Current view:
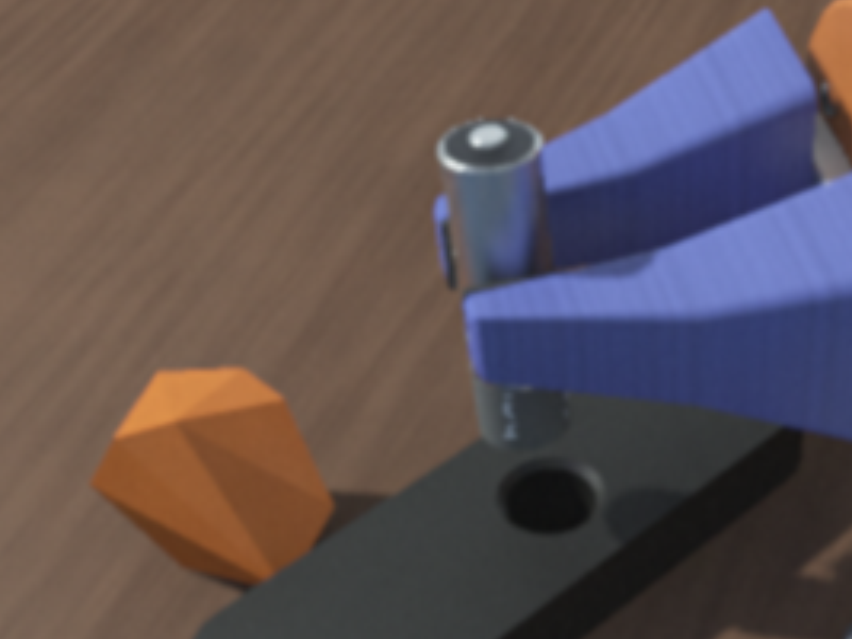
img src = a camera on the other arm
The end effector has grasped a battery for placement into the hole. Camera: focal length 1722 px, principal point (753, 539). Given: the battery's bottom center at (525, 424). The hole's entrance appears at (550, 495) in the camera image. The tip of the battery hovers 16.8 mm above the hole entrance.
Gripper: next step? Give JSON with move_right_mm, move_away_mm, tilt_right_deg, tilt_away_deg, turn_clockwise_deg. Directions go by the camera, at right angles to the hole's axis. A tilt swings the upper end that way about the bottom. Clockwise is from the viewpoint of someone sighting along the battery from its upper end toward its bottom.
{"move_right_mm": 3.1, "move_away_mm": 0.1, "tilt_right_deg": 1, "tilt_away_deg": -6, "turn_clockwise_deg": 0}

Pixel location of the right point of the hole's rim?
(596, 491)

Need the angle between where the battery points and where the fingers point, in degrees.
90

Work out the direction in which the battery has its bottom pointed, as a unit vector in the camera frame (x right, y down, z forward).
[0.01, 0.74, 0.67]

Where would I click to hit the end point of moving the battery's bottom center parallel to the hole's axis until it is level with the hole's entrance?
(532, 497)

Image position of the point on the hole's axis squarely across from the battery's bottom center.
(544, 422)
